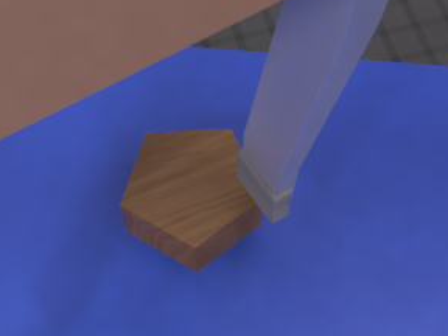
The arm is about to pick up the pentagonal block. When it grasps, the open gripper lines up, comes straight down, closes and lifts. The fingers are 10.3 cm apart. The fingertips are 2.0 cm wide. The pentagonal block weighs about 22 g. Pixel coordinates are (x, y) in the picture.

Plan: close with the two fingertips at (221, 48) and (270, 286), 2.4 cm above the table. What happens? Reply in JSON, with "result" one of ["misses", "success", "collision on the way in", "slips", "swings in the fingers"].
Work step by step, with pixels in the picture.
Way in: clear.
Between the pads: nothing. They close 0.4 cm short of it.
Answer: {"result": "misses"}
